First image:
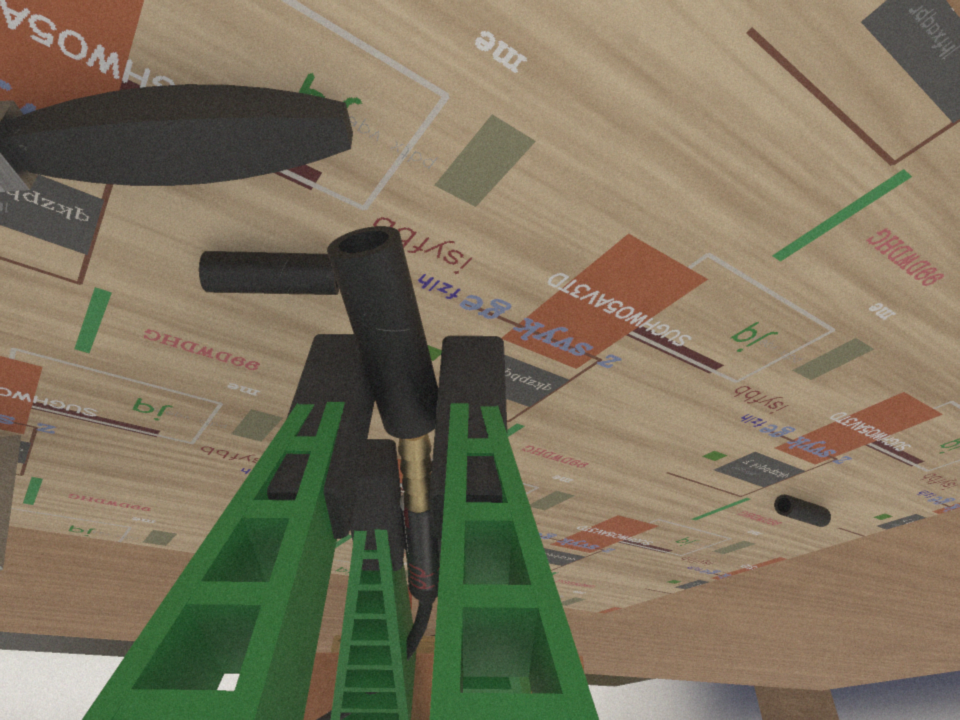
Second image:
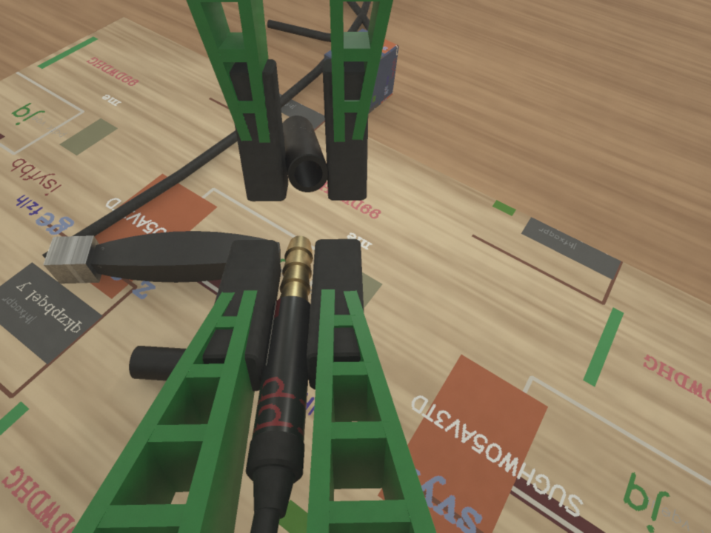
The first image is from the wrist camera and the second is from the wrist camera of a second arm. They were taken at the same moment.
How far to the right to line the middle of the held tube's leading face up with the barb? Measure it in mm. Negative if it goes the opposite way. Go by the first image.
-0.3

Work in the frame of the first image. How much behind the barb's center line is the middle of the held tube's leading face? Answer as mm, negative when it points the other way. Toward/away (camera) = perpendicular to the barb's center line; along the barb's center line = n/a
-12.2

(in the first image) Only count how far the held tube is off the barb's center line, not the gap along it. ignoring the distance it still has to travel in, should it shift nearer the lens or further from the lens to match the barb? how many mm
further from the lens, 12.2 mm

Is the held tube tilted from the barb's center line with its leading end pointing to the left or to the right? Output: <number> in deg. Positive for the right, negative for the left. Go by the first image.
9

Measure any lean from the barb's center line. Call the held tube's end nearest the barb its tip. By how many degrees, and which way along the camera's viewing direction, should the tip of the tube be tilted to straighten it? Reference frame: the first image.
8° away from the camera

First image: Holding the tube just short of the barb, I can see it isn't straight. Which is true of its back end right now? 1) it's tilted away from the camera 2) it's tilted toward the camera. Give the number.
1
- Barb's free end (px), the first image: [413, 430]
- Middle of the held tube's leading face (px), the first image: [414, 419]
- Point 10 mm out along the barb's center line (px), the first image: [410, 397]
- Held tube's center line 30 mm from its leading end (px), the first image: [372, 272]
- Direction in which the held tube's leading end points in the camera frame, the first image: [0.16, 0.82, 0.55]
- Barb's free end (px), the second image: [300, 244]
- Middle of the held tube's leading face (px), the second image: [308, 174]
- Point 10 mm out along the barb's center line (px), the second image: [302, 222]
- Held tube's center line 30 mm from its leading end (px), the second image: [298, 137]
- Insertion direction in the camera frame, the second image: [0.02, 0.65, -0.76]
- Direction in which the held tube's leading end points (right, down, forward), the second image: [0.19, 0.55, -0.81]
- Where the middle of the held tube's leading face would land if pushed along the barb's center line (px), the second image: [304, 206]
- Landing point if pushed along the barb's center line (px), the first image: [418, 475]
